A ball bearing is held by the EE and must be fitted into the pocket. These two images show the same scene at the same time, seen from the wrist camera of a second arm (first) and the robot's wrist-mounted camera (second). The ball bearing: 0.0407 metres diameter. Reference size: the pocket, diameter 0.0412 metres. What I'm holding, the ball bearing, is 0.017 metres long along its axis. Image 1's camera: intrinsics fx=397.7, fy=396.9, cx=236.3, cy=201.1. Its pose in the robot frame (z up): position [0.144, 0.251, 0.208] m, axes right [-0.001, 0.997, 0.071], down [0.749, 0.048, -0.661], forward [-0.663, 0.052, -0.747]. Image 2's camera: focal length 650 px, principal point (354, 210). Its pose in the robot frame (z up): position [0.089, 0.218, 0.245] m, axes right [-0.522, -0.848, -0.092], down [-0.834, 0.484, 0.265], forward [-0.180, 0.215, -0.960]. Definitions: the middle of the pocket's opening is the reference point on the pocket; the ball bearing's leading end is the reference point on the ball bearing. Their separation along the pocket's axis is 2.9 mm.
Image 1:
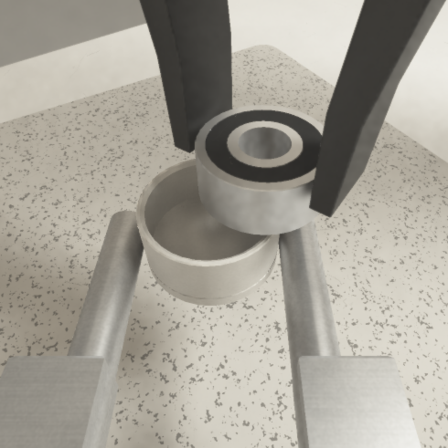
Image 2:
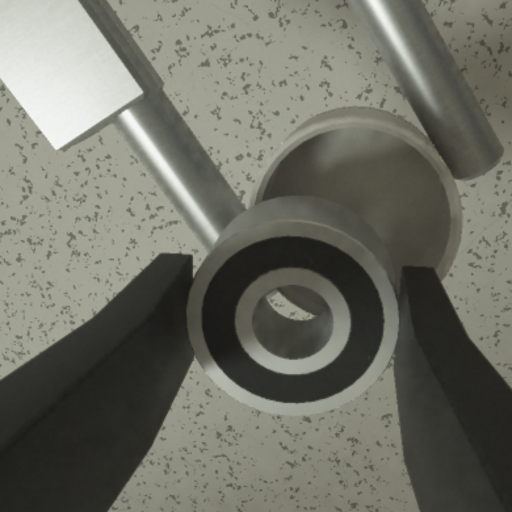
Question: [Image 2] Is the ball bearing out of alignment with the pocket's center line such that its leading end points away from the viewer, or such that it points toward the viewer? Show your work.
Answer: Leading end at (300, 287)
10 mm back along its center line: (296, 306)
If it were straight, that would be at (295, 305)
The difference has a component of 1.2 px away from the viewer
At about 4.66 px/mm, that's 1.2 / 4.66 = 0.3 mm
Its back end leans asin(0.3 / 10) = 2° that way, so its leading end points toward the viewer
Answer: Toward
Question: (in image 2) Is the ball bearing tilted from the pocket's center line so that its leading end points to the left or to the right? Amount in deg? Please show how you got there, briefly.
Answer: Leading end at (300, 287)
10 mm back along its center line: (296, 306)
If it were straight, that would be at (295, 305)
The difference has a component of 1.4 px to the right
At about 5.02 px/mm, that's 1.4 / 5.02 = 0.3 mm
Its back end leans asin(0.3 / 10) = 2° that way, so its leading end points to the left
Answer: Left, 2°
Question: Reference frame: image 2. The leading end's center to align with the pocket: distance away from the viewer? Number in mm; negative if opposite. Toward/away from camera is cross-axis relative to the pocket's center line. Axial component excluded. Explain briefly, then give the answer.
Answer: Image 2: leading end at (300, 287), pocket at (354, 224)
Image 1: leading end at (262, 186), pocket at (209, 204)
Let g be the gap along the axis, d the offset away from image 2's camera, and s the offset to the right in image 2
s ≈ -8.8 mm
In image 2 it looks 14.3 mm out along the axis: 0.27 g + 0.96 d + 0.11 s = 14.3
In image 1 it looks 4.5 mm out along the axis: 0.67 g + 0.49 d + 0.56 s = 4.5
Solving: g = 3.1 mm, d = 15.0 mm
Answer: -15.0
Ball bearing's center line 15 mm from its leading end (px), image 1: (264, 148)
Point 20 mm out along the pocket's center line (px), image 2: (352, 253)
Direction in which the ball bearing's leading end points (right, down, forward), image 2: [0.00, -0.28, 0.96]
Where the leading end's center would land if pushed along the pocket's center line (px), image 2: (301, 282)
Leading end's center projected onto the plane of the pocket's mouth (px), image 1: (261, 192)
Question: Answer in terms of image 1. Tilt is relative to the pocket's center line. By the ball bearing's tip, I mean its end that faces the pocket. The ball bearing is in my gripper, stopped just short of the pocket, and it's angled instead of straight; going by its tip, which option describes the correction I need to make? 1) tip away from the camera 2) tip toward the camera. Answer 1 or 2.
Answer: 1
